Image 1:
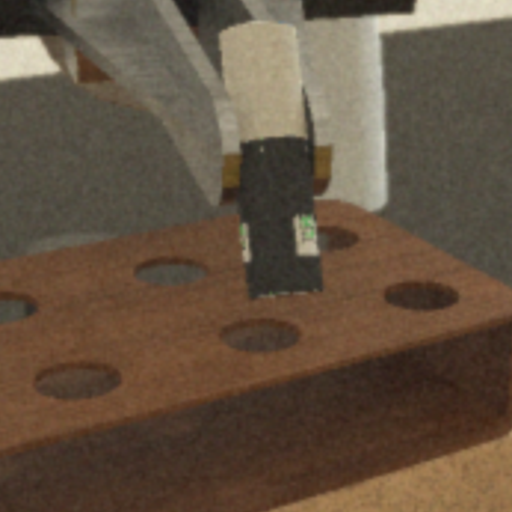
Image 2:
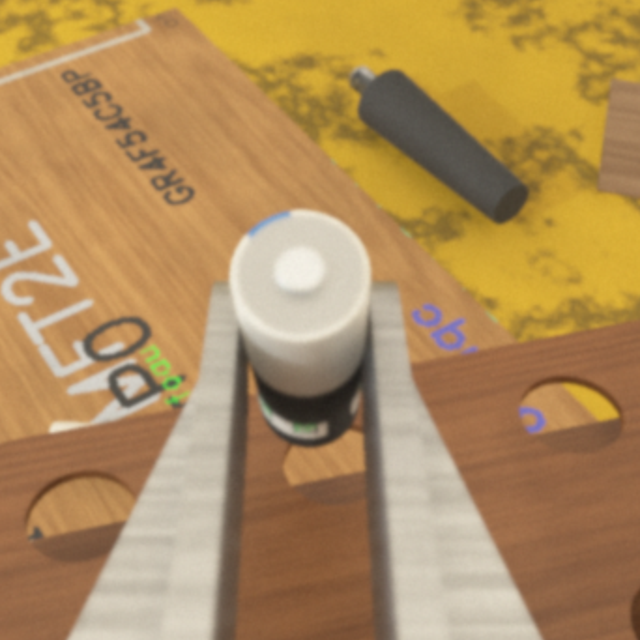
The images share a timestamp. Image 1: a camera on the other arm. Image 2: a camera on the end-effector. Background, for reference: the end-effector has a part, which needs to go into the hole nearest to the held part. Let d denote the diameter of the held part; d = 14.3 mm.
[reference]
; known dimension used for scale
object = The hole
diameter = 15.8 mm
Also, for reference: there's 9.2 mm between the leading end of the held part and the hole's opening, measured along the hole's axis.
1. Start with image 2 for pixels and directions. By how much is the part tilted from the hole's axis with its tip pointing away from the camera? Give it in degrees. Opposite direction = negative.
27
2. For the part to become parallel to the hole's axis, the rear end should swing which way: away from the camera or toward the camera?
Away
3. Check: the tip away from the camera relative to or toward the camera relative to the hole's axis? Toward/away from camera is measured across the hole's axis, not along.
Away
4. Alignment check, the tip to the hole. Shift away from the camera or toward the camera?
Toward
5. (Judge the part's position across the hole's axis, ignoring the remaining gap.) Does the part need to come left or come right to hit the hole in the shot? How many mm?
Right, 4.0 mm
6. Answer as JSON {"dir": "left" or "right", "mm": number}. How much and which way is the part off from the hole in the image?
{"dir": "left", "mm": 4.0}
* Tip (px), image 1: (286, 296)
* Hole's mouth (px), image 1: (260, 334)
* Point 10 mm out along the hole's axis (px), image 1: (260, 286)
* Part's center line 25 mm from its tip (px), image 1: (271, 163)
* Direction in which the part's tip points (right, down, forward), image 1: [0.11, 0.99, -0.01]
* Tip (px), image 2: (310, 400)
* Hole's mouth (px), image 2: (336, 462)
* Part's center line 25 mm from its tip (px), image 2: (306, 347)
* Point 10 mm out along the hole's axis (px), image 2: (337, 417)
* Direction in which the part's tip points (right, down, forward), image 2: [0.02, 0.33, 0.94]
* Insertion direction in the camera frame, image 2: [0.00, 0.72, 0.70]
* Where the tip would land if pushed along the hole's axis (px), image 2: (310, 440)
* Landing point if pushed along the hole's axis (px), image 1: (286, 341)
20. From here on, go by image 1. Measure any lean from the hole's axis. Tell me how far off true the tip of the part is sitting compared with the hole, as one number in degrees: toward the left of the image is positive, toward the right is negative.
-6°
